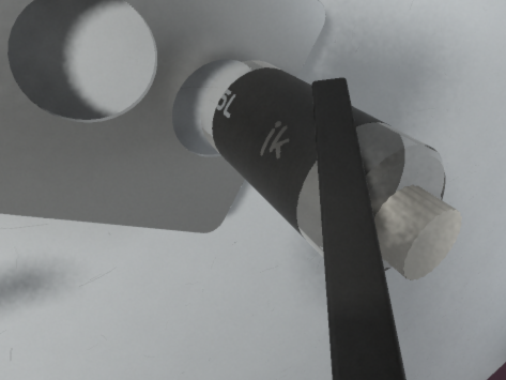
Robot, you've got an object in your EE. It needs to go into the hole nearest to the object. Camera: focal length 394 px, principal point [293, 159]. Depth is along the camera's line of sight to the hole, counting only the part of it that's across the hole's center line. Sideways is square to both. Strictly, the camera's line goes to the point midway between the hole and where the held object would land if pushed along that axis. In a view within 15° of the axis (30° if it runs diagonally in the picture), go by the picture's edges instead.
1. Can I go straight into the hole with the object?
No. Tilt the object's tail end 2.9 deg farther from the camera, pivoting on its leading end. Shift the object 6.5 mm down in the image and 4.7 mm closer to the camera. Then slide it straight in.
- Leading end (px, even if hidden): [246, 109]
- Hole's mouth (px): [221, 110]
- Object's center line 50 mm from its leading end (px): [318, 161]
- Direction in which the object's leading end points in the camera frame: [-0.56, -0.44, 0.70]
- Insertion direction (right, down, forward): [-0.60, -0.44, 0.67]
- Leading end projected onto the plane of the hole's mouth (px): [238, 103]
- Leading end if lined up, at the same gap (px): [229, 116]
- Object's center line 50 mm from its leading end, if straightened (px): [323, 161]
